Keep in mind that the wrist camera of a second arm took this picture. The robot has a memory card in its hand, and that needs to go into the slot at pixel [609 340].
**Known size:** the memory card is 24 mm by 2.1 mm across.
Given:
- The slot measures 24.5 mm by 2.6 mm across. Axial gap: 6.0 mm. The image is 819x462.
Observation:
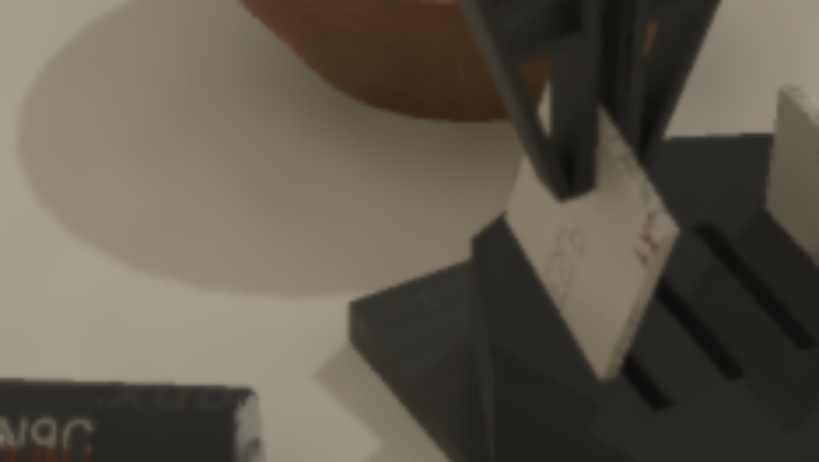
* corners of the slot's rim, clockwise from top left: (547, 281), (566, 274), (672, 402), (653, 409)
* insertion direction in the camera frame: [-0.12, 0.68, 0.72]
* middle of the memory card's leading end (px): (559, 296)

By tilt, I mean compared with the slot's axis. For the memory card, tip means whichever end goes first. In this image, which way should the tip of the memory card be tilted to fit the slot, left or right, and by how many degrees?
Right, 10 degrees

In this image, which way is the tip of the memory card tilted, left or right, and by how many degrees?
Left, 10 degrees

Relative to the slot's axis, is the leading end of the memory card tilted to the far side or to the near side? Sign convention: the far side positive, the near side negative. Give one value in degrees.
14

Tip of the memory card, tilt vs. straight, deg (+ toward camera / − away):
-14°
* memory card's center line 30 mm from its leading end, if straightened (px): (568, 97)
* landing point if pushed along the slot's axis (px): (558, 332)

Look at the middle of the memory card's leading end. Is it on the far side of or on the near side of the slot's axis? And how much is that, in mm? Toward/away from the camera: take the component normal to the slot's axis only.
far side, 0.9 mm

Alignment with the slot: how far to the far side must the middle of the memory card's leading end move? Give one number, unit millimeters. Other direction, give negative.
-0.9

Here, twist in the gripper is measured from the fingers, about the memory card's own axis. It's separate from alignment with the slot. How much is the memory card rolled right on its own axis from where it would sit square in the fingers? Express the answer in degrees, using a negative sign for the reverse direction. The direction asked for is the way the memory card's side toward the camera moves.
0
